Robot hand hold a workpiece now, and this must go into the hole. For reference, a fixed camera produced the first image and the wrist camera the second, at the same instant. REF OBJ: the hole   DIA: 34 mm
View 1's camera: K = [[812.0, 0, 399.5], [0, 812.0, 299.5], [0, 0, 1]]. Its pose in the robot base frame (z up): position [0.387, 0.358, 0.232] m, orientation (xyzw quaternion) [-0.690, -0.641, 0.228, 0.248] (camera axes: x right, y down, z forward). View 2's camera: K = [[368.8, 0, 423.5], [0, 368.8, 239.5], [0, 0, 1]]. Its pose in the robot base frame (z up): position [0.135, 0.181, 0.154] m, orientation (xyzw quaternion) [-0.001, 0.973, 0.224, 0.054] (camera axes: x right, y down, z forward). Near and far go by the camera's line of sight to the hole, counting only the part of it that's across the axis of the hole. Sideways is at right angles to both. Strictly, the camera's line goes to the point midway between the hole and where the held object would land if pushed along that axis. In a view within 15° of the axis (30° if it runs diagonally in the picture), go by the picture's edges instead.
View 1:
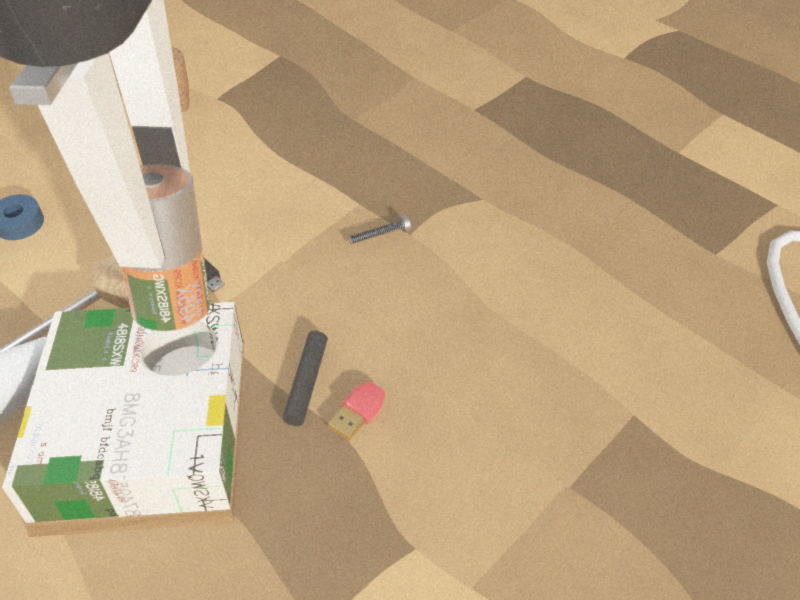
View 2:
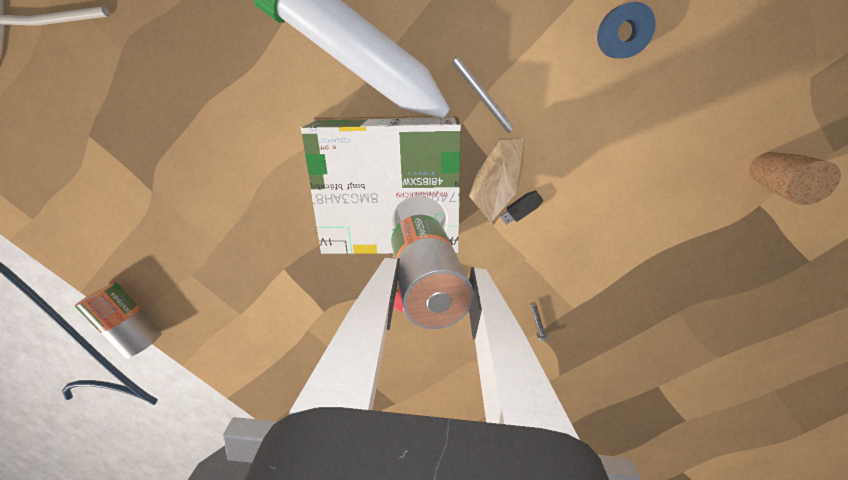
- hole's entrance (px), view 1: (178, 344)
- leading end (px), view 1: (171, 308)
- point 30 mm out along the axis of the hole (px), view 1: (164, 298)
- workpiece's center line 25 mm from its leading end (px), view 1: (163, 260)
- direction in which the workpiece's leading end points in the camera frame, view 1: [-0.02, 0.82, 0.57]
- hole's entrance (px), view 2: (420, 221)
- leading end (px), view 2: (418, 239)
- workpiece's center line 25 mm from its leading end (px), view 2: (425, 260)
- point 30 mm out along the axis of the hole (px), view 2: (418, 241)
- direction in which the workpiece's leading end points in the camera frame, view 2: [-0.16, -0.46, 0.87]
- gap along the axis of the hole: 23.7 mm
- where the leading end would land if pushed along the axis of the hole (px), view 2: (419, 223)
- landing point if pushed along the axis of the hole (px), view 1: (182, 344)
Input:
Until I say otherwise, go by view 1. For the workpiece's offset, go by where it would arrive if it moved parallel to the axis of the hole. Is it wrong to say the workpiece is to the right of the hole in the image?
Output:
No
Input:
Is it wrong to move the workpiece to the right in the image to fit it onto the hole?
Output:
Yes
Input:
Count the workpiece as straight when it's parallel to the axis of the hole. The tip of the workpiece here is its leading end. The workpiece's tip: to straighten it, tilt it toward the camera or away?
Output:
Away, by 10°.
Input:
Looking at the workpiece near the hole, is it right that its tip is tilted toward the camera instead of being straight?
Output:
Yes
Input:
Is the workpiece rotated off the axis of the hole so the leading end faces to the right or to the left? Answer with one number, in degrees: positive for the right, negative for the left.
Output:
-6
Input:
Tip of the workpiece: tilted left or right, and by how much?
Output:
Left by 6°
